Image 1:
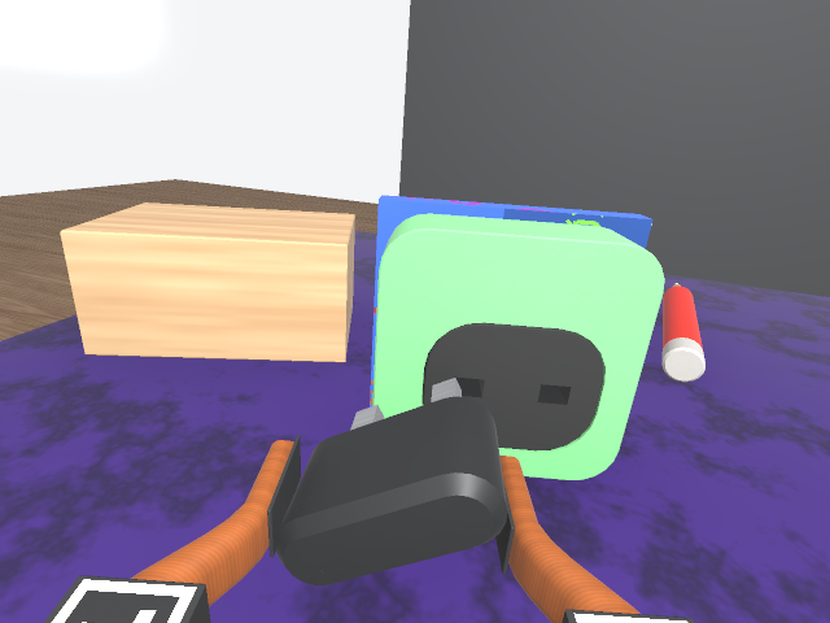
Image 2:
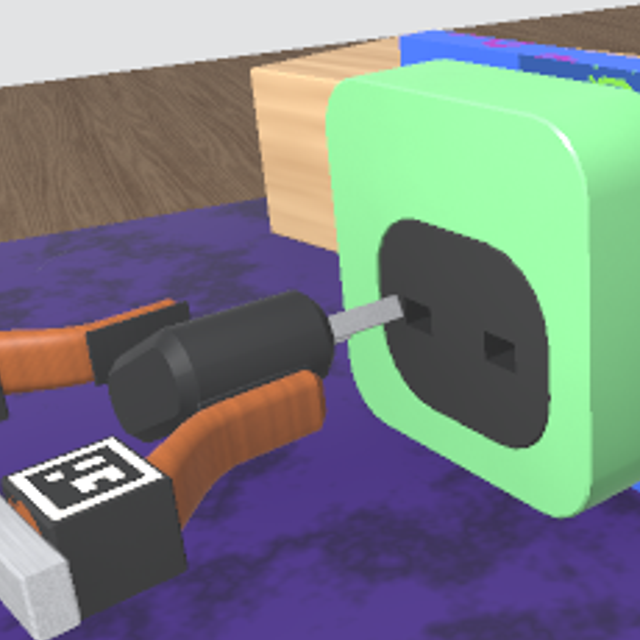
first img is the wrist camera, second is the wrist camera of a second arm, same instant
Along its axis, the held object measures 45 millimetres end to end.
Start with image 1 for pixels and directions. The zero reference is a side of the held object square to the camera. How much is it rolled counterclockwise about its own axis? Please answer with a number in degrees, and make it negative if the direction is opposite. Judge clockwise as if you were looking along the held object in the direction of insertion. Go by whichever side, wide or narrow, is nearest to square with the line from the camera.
+33

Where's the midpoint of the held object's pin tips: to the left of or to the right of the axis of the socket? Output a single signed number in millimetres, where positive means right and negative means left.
-26.8

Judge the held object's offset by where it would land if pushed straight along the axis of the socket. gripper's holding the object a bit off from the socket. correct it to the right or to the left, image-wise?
to the right

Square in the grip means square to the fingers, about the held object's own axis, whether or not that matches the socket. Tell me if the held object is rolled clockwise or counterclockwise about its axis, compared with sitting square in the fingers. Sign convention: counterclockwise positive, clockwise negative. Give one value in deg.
+28

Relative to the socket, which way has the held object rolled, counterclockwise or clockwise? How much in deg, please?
Counterclockwise, 28°

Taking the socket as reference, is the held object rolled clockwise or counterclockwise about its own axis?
Counterclockwise
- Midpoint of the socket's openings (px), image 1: [511, 391]
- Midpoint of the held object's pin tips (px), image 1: [408, 400]
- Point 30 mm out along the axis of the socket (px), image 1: [535, 470]
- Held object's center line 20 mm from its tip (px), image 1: [399, 449]
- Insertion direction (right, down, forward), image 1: [0.05, -0.36, 0.93]
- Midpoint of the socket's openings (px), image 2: [457, 333]
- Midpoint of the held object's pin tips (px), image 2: [367, 319]
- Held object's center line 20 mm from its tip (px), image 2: [273, 350]
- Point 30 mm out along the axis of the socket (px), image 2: [308, 389]
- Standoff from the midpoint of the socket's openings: 0.7 mm
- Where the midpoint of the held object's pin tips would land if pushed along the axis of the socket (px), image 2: [370, 318]
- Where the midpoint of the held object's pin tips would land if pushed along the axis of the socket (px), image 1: [408, 398]

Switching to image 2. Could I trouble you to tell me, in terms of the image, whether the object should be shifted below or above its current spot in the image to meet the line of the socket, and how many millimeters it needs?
Below, 7.7 mm

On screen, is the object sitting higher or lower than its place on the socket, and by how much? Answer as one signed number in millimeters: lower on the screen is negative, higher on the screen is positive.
+7.7 mm
